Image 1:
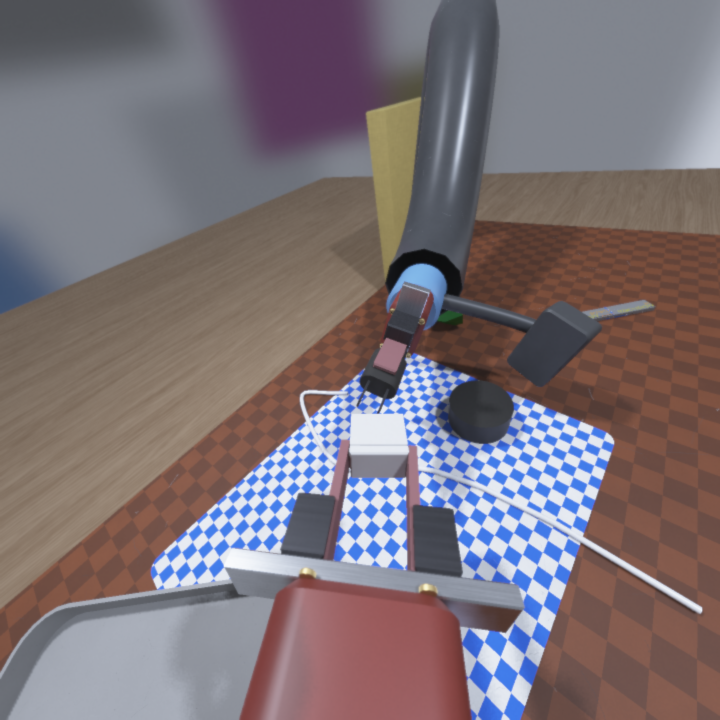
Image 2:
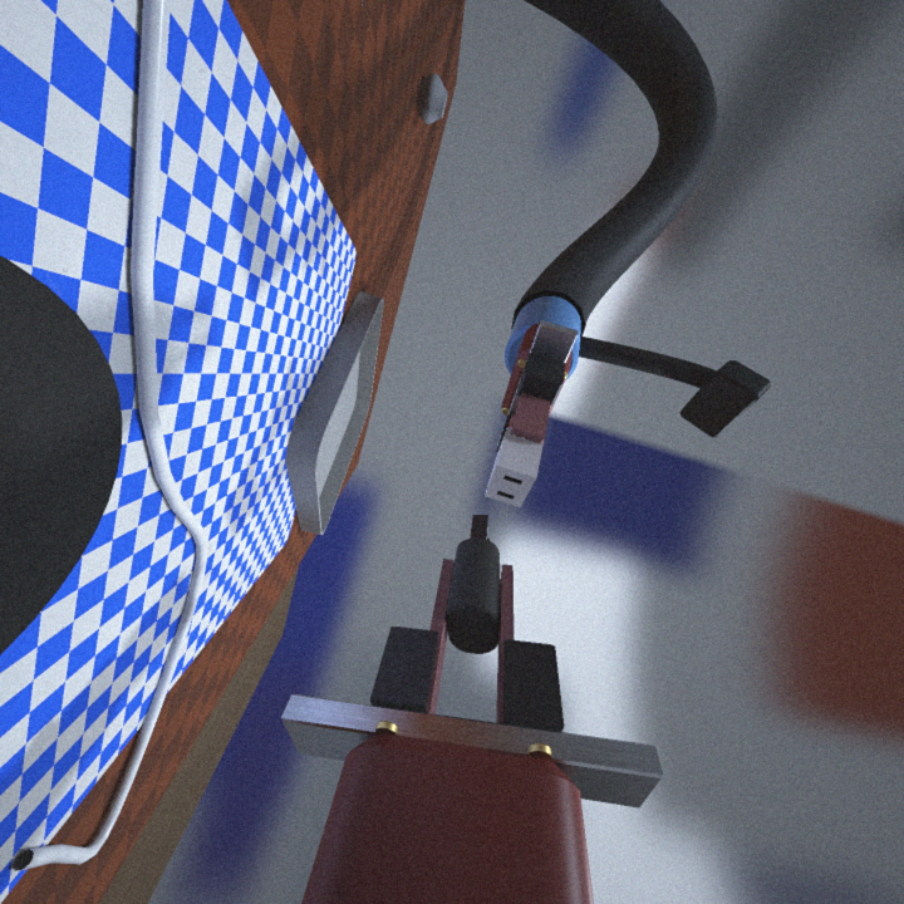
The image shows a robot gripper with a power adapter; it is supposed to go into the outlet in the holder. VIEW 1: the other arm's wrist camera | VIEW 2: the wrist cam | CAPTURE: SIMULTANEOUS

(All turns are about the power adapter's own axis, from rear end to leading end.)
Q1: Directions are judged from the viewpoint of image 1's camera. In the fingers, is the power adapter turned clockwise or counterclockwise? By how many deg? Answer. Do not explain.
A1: clockwise, 5 degrees

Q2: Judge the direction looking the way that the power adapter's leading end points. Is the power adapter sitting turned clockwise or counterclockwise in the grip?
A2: counterclockwise

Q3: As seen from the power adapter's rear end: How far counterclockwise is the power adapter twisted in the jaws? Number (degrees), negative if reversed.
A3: +5
